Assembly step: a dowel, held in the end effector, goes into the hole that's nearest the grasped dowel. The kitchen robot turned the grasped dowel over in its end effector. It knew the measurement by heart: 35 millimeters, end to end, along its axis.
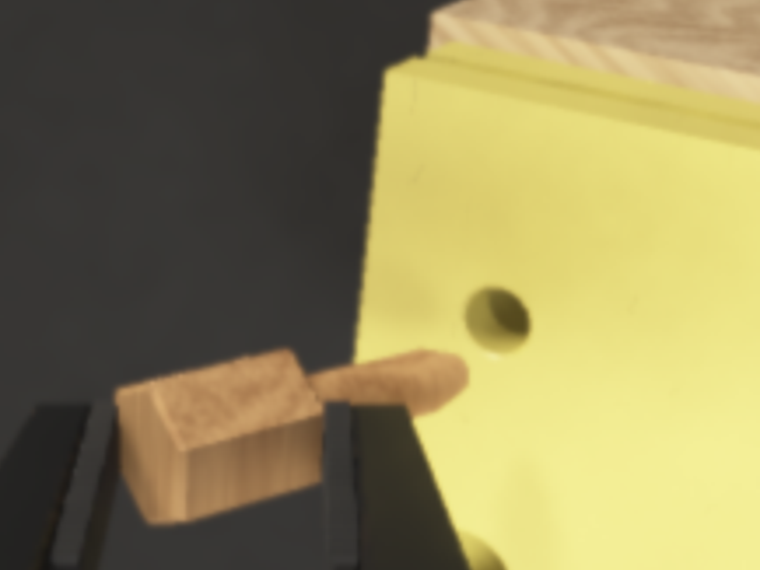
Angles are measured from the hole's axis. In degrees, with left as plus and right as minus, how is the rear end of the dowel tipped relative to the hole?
+28°
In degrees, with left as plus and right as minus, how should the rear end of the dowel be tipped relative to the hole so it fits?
-28°
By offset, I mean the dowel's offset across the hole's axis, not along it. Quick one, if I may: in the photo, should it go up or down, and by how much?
Up, 2 mm
